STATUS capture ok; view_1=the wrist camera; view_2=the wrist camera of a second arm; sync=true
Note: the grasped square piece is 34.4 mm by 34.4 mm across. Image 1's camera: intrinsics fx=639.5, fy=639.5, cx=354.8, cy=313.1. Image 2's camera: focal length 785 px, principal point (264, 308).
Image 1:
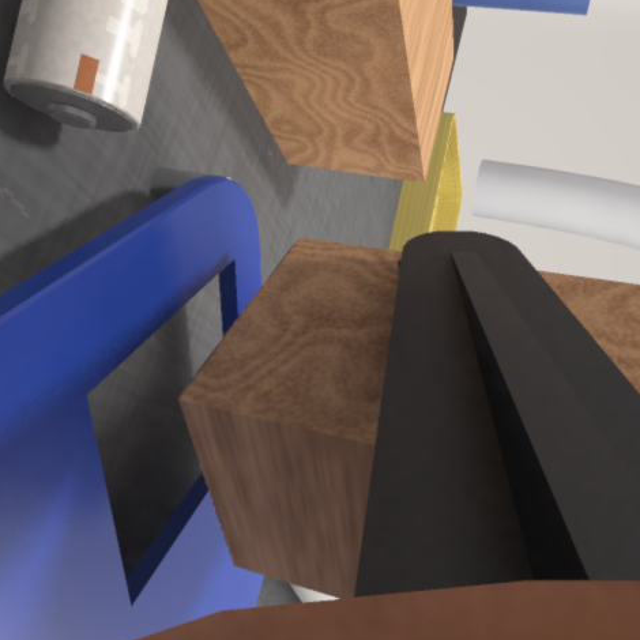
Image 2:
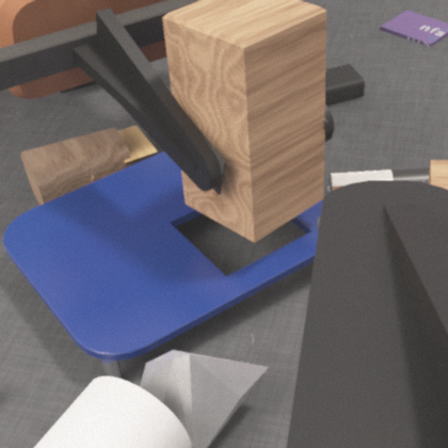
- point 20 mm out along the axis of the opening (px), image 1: (312, 452)
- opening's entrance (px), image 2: (239, 226)
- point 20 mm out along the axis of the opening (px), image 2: (235, 182)
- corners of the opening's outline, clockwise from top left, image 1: (86, 395), (235, 258), (244, 437), (131, 607)
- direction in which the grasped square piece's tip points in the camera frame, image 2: [0.04, 0.75, 0.66]
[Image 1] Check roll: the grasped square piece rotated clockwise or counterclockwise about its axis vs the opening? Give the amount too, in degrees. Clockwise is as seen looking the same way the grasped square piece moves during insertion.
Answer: counterclockwise, 10°
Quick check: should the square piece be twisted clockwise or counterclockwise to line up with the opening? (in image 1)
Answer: clockwise
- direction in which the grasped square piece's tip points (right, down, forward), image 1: [-0.94, -0.16, 0.29]
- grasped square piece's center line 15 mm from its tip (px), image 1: (356, 418)
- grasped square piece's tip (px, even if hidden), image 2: (254, 204)
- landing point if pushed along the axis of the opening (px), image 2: (256, 227)
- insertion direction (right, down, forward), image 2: [0.05, 0.70, 0.71]
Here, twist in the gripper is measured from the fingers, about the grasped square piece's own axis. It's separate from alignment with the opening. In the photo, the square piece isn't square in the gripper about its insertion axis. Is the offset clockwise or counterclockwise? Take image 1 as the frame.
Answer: Counterclockwise
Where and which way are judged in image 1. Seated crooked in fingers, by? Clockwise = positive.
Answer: -10°
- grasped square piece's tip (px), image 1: (260, 397)
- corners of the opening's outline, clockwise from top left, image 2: (169, 222), (251, 183), (312, 231), (226, 276)
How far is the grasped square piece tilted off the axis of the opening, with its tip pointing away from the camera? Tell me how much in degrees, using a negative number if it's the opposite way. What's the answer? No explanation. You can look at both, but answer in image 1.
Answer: 4
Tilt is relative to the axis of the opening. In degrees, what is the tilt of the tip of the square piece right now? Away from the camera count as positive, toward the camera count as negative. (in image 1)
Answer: +4°
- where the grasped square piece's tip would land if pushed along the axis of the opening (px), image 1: (196, 382)
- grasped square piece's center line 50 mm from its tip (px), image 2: (247, 69)
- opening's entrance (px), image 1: (186, 421)
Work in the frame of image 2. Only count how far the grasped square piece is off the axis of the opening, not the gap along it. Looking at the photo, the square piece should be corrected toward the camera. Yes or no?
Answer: No
